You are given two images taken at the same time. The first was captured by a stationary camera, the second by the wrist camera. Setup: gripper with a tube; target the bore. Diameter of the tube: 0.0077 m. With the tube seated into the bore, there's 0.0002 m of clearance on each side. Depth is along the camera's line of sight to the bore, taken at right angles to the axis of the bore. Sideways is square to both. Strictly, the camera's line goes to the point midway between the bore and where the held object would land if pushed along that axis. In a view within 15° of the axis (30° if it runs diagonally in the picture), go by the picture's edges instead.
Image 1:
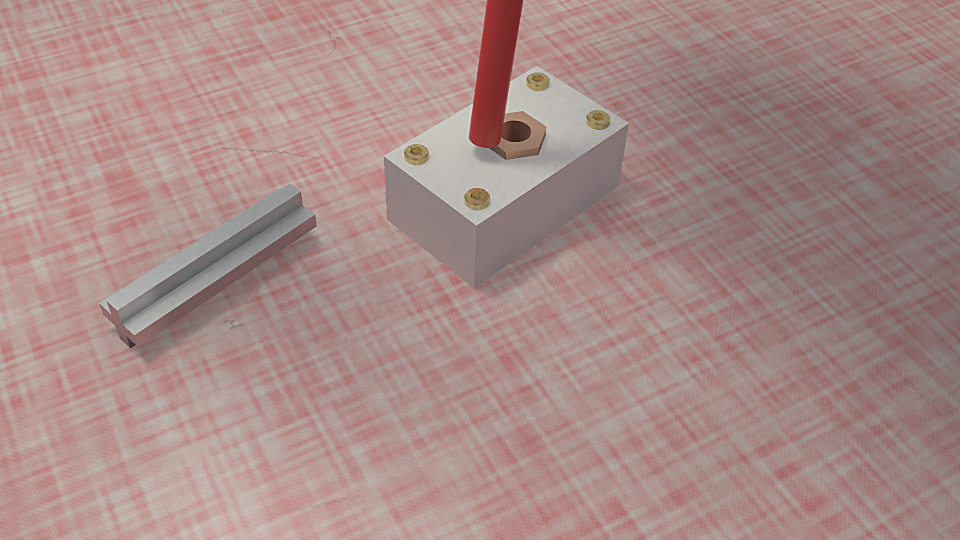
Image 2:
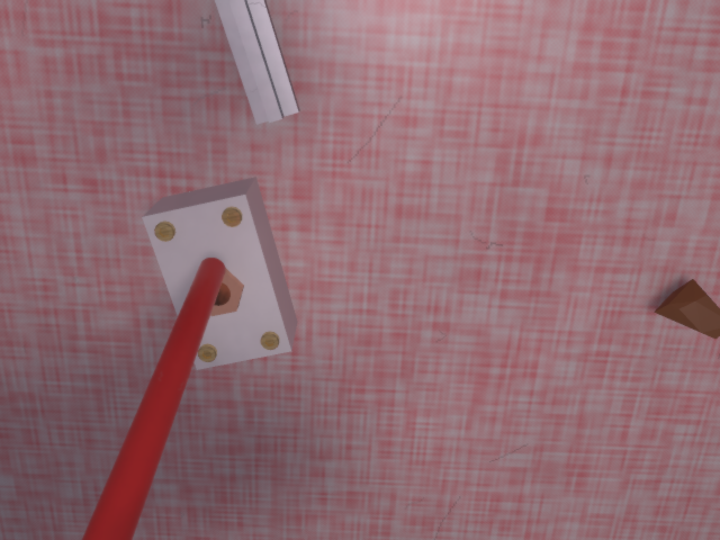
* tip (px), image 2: (212, 268)
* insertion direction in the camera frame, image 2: [0.00, -0.37, 0.93]
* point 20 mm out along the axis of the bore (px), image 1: (519, 63)
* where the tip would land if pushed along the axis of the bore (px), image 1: (484, 143)
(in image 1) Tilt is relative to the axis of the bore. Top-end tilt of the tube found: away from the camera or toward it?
The top end is tilted 4° away from the camera.
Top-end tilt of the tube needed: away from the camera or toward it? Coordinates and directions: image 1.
The top end needs tilting 4° toward the camera.
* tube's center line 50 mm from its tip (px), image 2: (172, 372)
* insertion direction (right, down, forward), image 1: [-0.03, 0.67, 0.74]
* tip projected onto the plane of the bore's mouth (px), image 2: (213, 266)
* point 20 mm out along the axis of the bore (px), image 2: (202, 323)
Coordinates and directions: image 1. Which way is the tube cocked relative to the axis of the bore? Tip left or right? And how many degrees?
left, 5 deg
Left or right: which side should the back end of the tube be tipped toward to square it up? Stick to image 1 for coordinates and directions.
Left
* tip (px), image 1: (484, 138)
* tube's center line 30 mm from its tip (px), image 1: (501, 26)
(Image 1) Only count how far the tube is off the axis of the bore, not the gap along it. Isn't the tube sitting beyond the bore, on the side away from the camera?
No
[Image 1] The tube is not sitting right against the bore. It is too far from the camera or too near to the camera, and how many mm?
Too near to the camera, by 5.2 mm.
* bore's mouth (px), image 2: (217, 293)
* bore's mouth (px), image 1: (514, 131)
